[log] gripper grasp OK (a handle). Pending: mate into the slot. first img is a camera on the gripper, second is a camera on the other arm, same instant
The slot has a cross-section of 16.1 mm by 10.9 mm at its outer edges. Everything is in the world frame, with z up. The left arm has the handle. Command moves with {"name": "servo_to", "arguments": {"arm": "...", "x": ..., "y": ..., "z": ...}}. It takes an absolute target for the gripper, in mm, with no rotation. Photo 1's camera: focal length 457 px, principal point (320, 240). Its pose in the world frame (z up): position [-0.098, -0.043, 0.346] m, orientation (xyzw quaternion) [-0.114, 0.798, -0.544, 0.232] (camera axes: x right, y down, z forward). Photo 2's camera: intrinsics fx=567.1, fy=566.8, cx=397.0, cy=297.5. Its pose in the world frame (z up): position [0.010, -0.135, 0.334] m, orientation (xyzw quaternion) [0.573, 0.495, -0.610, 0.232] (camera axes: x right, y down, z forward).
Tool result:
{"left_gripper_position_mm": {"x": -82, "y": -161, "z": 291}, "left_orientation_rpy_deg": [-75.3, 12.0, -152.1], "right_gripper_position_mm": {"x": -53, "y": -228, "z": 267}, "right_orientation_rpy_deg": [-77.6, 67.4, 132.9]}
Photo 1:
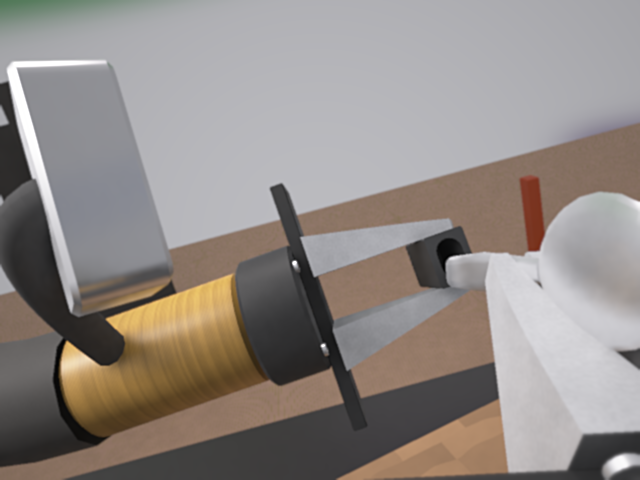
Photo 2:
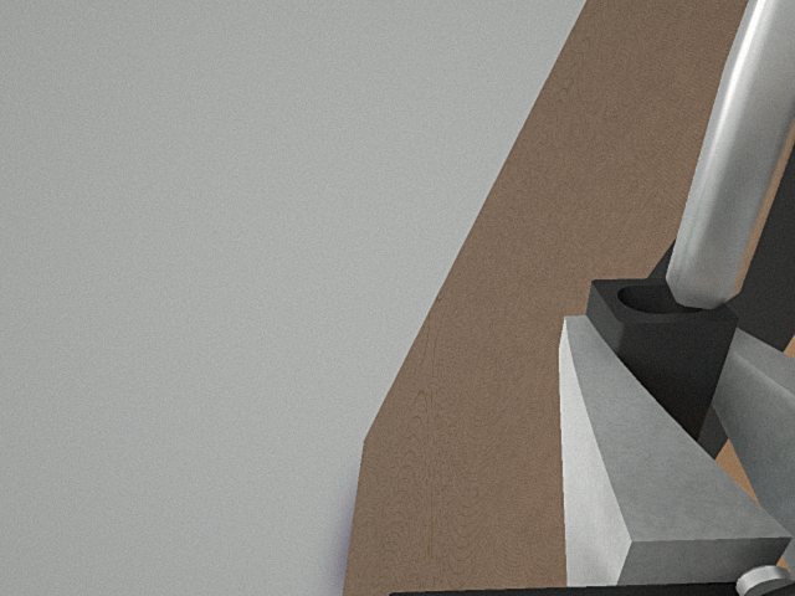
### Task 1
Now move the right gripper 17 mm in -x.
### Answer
{"name": "servo_to", "arguments": {"arm": "right", "x": -70, "y": -228, "z": 267}}
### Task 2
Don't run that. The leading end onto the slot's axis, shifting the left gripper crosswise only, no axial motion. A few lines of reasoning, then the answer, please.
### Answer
Now at {"x": -82, "y": -161, "z": 291}
Move by {"x": 0, "y": -3, "z": 6}
x: -82 + 0 = -82
y: -161 - 3 = -164
z: 291 + 6 = 297
Answer: {"name": "servo_to", "arguments": {"arm": "left", "x": -82, "y": -164, "z": 297}}
